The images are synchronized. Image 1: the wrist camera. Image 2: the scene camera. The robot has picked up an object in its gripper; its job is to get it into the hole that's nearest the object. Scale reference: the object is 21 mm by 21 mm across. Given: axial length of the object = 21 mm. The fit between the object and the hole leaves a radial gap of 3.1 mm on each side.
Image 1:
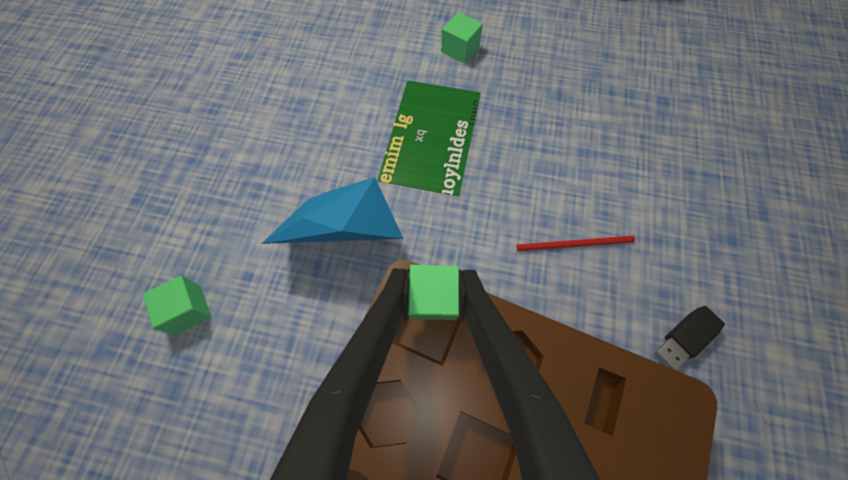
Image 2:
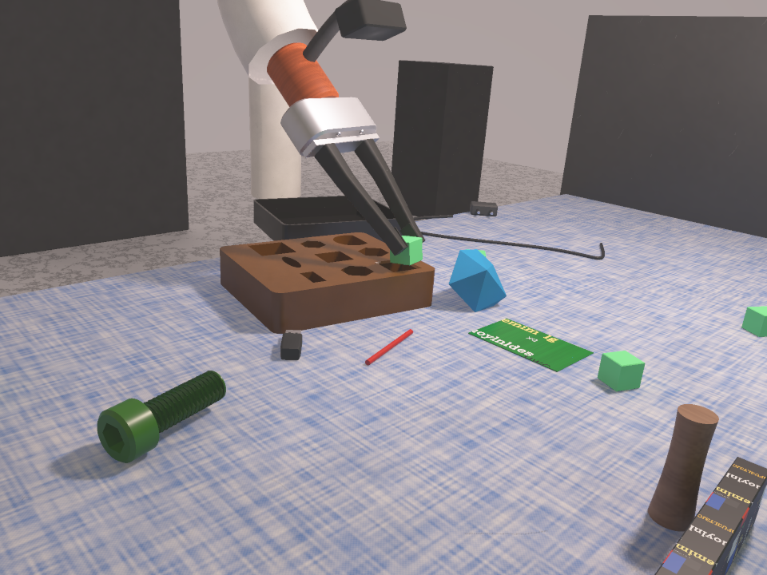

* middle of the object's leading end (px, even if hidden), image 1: [432, 296]
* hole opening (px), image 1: [425, 322]
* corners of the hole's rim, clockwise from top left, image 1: [411, 285], [462, 307], [440, 361], [387, 337]
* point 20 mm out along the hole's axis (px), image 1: [425, 312]
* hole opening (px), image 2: [398, 265]
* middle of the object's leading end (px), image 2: [406, 261]
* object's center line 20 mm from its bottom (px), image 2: [405, 239]
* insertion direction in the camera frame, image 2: [-0.06, 0.94, 0.35]
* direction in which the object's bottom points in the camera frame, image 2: [0.04, 0.95, 0.30]
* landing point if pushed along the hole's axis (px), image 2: [405, 268]
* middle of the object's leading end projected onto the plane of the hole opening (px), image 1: [432, 300]

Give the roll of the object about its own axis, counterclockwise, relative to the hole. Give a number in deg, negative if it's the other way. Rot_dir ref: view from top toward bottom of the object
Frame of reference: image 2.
+22

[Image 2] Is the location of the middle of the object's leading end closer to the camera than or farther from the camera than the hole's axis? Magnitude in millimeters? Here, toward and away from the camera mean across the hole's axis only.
closer, 8.4 mm

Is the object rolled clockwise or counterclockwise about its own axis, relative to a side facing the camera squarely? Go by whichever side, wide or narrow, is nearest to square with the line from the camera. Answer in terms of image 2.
clockwise

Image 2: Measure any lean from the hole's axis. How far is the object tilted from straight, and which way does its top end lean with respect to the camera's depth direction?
3 degrees, top end away from the camera

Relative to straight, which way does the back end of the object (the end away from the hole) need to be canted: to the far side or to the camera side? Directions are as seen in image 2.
Camera side

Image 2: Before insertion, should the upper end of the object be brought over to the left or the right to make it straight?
right

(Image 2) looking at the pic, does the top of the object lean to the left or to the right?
left

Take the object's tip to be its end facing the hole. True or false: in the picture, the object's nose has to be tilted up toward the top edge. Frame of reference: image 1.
False

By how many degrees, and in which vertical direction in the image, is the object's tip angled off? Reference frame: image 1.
6° up
